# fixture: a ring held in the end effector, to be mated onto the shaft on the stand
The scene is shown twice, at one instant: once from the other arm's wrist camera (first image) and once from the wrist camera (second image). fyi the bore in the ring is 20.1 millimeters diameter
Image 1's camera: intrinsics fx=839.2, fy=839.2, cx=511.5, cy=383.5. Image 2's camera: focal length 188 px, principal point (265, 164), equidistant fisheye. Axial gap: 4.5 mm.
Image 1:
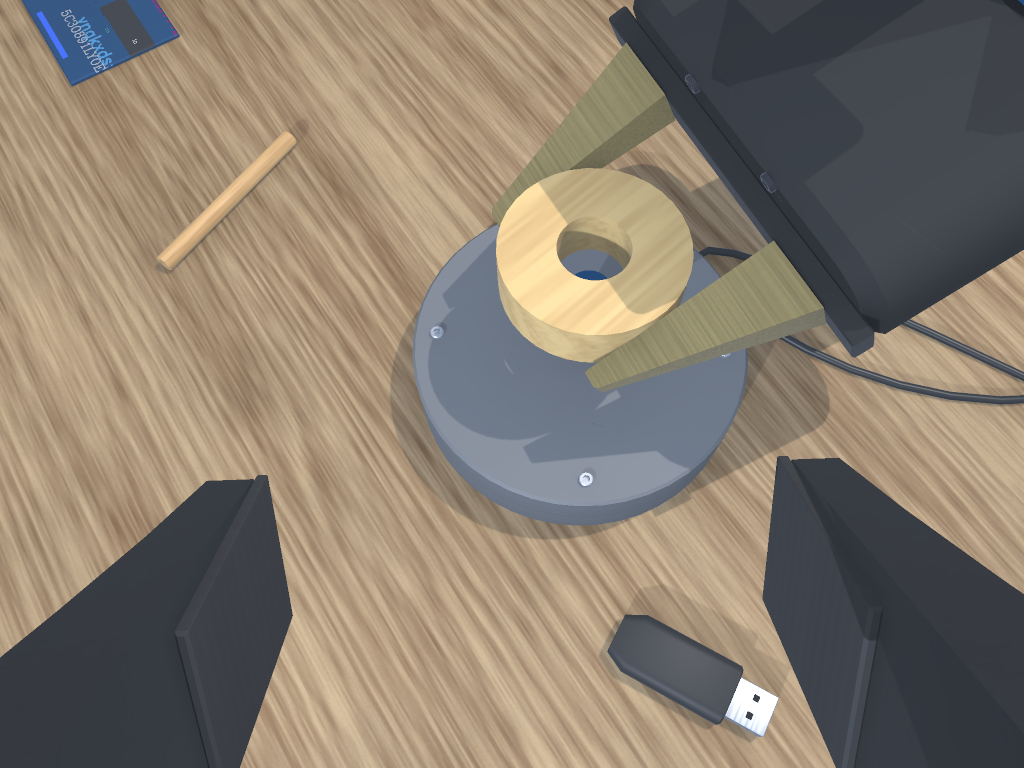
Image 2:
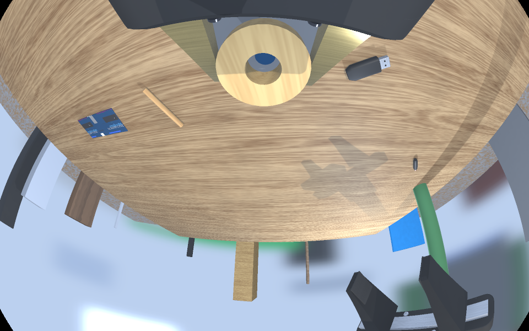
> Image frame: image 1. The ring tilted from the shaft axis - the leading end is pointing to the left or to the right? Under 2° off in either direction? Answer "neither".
neither

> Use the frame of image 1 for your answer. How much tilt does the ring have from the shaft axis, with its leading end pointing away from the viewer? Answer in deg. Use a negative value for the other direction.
0.0
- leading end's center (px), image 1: (590, 279)
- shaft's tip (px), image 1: (589, 290)
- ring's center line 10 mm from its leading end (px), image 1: (592, 260)
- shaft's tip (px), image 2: (265, 55)
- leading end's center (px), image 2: (264, 58)
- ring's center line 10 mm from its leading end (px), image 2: (263, 64)
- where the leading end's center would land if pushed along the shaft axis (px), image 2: (264, 55)
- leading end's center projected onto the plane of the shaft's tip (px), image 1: (589, 287)
